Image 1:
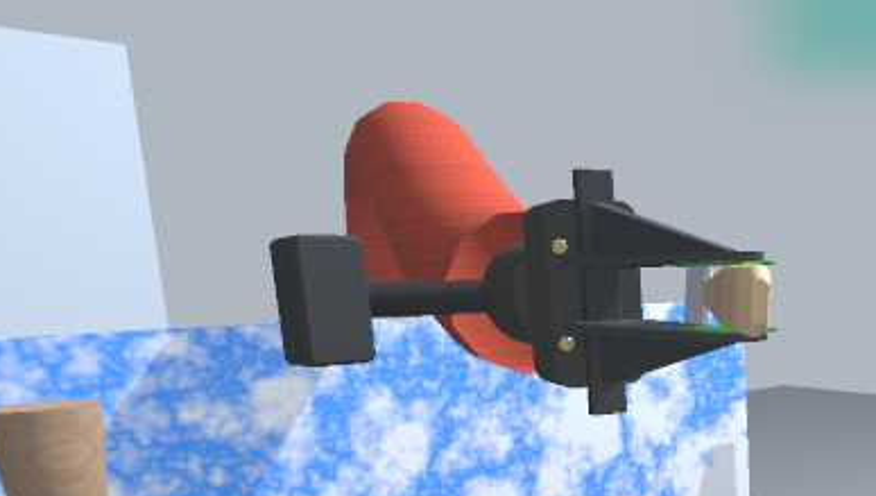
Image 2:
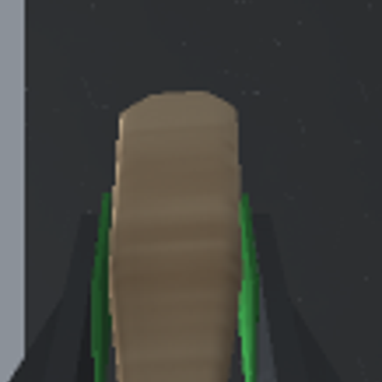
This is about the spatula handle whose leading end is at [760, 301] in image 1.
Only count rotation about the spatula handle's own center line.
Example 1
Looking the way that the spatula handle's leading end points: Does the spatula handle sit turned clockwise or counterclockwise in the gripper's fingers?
counterclockwise
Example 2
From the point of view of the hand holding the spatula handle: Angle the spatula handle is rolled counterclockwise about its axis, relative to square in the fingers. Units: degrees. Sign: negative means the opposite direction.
6
